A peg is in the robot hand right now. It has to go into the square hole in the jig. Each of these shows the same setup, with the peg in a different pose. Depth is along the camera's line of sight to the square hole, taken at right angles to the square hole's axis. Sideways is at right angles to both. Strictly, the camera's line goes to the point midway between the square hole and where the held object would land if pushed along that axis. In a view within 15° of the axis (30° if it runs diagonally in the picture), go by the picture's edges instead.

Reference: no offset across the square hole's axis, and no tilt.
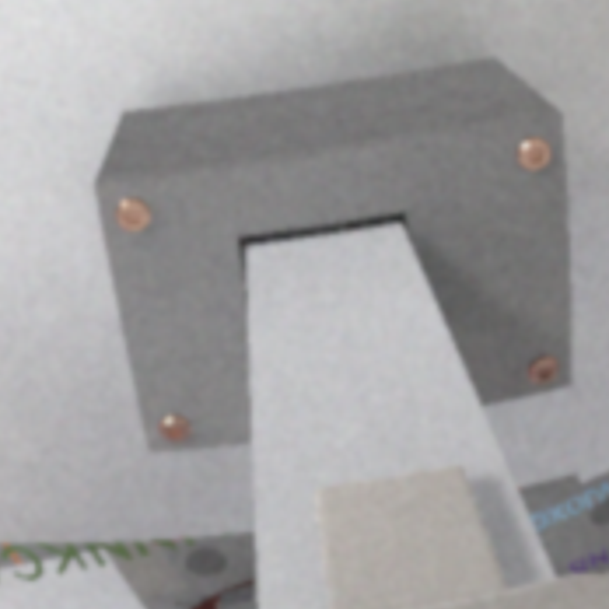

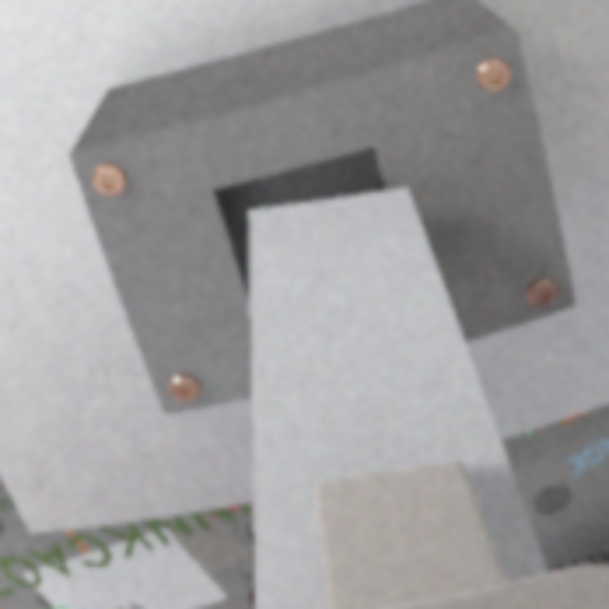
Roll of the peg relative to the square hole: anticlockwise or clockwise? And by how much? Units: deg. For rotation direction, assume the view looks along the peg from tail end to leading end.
8 degrees clockwise

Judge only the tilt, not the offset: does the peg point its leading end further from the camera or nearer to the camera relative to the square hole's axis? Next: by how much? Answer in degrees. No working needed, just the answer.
5 degrees nearer

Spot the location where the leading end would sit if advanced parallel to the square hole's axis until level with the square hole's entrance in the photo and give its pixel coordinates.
(333, 246)

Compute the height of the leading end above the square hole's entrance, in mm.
5.9

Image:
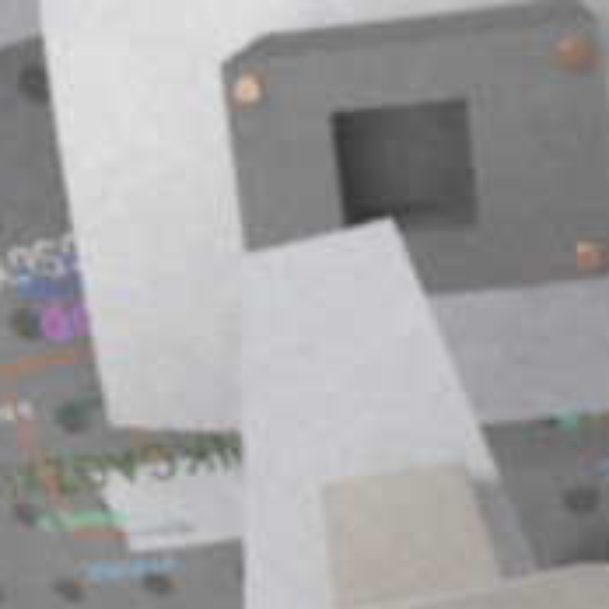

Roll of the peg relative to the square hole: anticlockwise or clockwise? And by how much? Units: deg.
6 degrees anticlockwise

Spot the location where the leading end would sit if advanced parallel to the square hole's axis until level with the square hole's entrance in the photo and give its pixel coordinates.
(360, 220)

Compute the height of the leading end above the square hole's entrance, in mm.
38.6

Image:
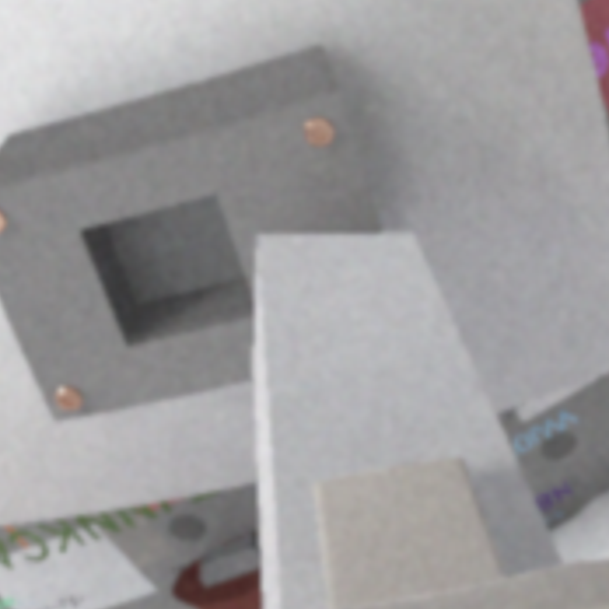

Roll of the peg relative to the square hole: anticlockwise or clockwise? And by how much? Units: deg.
18 degrees clockwise

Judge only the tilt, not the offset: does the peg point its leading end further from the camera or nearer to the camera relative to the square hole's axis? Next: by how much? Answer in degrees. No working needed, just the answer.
0 degrees

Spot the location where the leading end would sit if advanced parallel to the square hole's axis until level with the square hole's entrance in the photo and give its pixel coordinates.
(321, 237)

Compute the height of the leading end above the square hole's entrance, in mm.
24.4

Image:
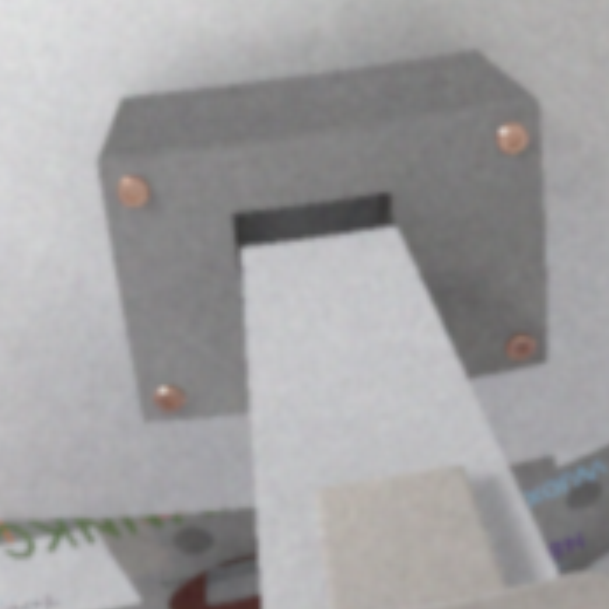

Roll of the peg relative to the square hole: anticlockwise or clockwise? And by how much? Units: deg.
0 degrees

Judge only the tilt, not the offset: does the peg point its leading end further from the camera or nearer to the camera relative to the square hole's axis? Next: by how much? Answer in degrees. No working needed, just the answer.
0 degrees

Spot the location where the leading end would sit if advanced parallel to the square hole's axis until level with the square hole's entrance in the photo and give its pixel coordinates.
(319, 275)

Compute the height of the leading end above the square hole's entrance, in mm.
10.0

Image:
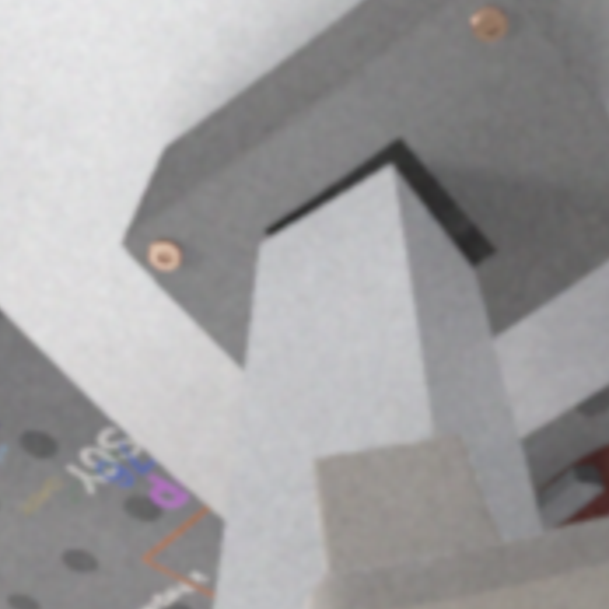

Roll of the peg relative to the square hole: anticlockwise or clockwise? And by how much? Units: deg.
3 degrees clockwise

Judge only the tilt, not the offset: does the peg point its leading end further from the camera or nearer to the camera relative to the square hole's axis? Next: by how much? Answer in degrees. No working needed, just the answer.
1 degree nearer

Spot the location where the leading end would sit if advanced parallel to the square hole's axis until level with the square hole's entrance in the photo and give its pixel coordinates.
(368, 250)

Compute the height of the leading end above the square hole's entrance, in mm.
1.6

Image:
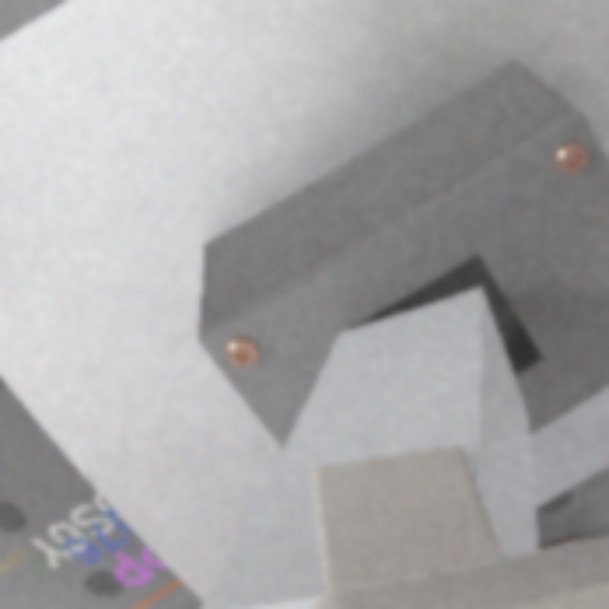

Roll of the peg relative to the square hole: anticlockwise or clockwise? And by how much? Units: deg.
10 degrees clockwise

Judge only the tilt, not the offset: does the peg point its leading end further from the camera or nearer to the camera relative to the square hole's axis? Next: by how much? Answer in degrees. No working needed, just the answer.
15 degrees further

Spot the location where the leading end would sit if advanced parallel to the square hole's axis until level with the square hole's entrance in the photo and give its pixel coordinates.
(425, 349)

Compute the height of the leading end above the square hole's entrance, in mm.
7.8

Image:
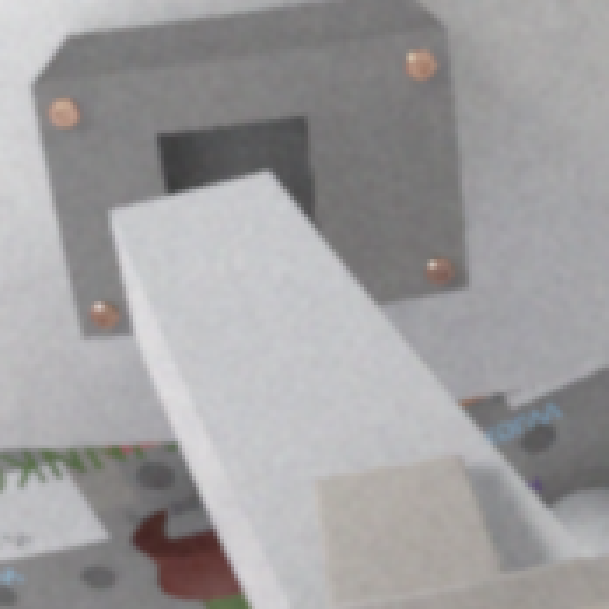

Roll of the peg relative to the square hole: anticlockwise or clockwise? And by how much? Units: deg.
0 degrees

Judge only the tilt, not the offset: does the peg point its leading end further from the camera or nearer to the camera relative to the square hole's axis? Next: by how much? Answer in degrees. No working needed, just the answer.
7 degrees nearer

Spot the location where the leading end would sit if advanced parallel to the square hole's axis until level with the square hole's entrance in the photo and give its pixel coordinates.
(203, 186)

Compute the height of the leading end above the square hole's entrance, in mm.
27.5
